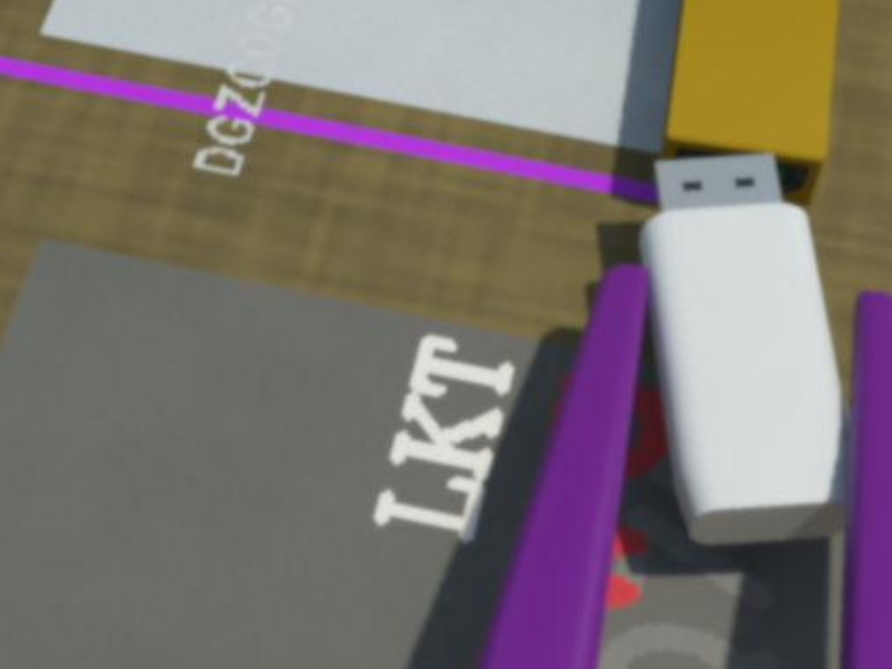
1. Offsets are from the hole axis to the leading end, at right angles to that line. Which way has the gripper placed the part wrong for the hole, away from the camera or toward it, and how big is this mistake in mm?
Toward the camera, 3.7 mm.
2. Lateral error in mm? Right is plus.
-3.3 mm
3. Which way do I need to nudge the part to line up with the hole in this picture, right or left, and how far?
Right, 3.3 mm
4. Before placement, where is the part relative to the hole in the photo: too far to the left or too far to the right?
It's too far to the left.
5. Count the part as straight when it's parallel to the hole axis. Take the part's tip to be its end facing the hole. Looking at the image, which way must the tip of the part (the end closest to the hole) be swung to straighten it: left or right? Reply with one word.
right
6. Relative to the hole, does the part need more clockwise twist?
Yes.
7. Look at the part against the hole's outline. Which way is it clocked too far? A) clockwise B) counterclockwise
B
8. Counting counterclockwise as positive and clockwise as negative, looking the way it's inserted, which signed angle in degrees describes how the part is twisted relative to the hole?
4.2°
